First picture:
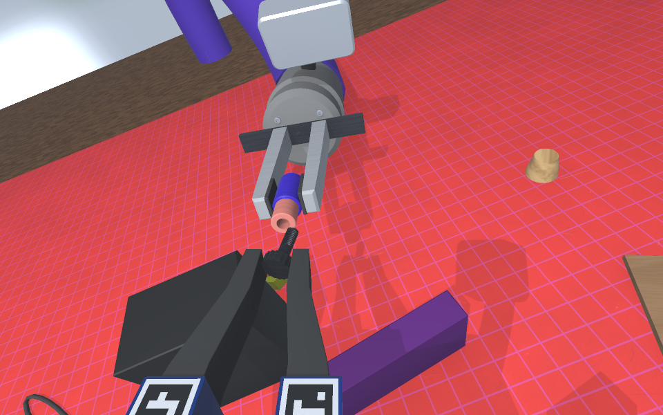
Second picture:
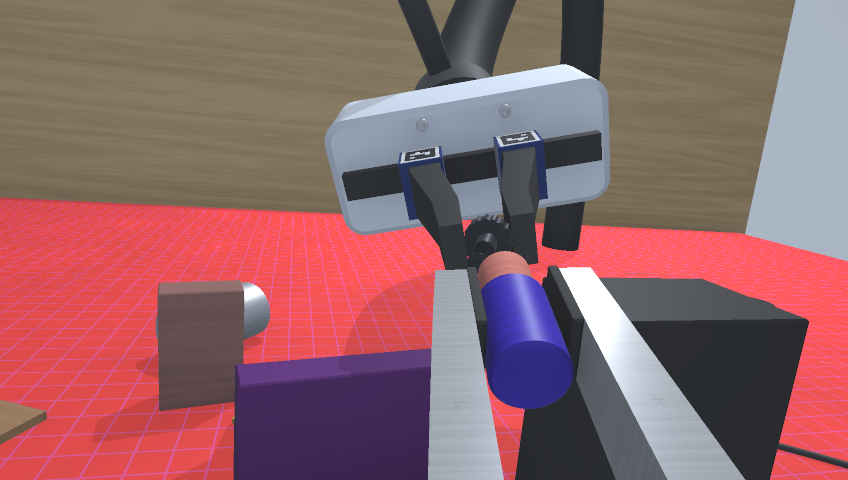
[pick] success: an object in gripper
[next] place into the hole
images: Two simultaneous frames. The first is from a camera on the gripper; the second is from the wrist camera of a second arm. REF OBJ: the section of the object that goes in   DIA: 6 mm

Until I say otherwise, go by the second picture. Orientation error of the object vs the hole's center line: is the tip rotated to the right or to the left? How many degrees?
11 degrees left
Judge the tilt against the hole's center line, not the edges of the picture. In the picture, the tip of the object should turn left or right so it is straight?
right
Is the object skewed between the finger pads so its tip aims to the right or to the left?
Left
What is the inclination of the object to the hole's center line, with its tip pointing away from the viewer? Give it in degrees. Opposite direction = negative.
-10
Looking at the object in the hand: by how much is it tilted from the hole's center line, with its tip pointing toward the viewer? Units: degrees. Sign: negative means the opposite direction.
10
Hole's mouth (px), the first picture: (283, 223)
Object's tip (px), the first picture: (293, 230)
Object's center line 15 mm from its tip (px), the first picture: (282, 255)
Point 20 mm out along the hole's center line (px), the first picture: (276, 251)
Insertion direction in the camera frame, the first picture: [0.01, -0.57, 0.82]
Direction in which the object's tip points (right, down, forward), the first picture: [0.21, -0.69, 0.70]
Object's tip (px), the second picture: (478, 263)
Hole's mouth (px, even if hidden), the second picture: (503, 273)
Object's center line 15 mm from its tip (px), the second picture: (485, 245)
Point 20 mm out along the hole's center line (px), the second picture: (494, 238)
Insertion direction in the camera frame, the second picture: [-0.01, 0.43, -0.90]
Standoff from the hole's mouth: 6 mm
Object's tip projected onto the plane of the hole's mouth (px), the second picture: (480, 275)
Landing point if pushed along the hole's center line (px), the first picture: (294, 223)
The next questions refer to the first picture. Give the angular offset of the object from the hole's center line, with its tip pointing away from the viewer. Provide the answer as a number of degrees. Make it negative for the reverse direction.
-12
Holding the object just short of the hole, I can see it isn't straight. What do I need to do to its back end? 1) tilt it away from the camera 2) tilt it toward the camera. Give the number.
2
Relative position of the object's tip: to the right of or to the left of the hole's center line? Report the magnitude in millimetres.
5 mm right
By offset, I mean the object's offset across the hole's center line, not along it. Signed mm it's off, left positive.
-5 mm
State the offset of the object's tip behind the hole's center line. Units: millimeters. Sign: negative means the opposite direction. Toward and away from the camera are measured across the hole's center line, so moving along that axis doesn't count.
-2
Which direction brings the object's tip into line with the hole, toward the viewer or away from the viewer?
Away
